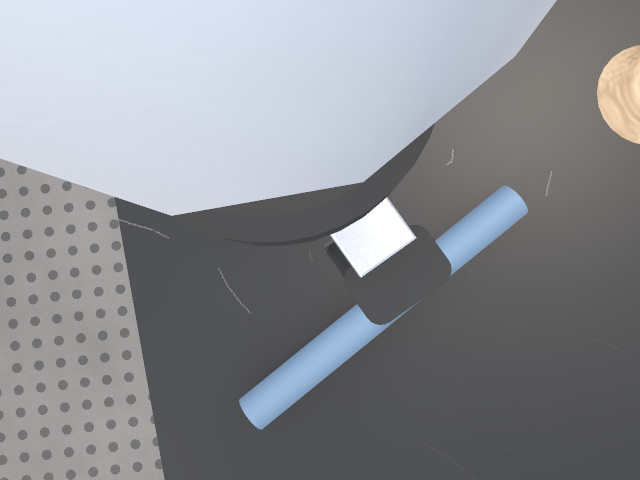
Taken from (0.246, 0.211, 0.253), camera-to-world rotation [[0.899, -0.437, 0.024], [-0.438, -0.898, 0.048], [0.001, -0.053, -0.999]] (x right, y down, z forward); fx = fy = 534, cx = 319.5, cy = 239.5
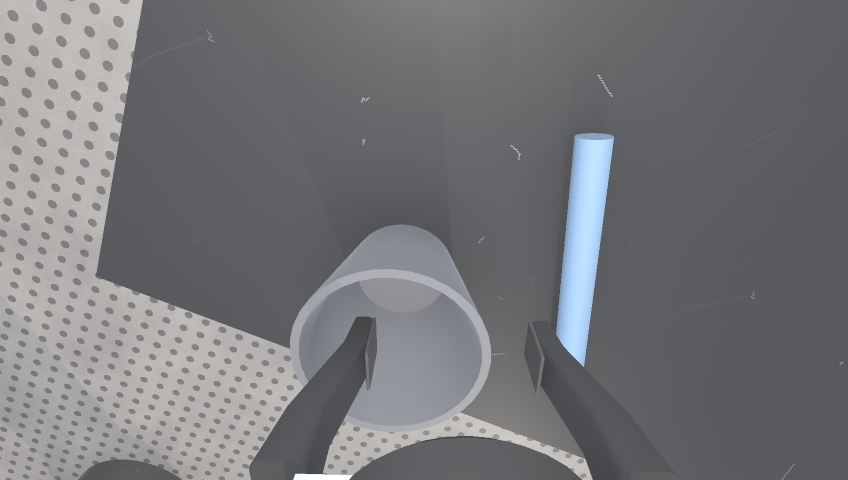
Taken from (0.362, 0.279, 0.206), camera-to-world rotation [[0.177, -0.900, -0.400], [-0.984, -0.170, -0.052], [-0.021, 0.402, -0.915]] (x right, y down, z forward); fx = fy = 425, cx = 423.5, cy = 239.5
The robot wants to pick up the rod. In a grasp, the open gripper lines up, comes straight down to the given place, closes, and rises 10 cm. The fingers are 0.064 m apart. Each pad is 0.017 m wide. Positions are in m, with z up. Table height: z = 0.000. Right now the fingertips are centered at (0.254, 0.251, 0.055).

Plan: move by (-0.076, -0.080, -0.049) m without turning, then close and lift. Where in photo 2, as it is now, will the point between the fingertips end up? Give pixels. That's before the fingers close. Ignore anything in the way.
(551, 408)

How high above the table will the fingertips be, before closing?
0.007 m

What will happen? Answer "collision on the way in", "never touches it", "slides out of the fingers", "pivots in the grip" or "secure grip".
never touches it

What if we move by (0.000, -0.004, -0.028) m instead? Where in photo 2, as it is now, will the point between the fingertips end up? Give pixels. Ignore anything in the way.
(456, 301)

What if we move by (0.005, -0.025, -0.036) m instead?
(498, 291)
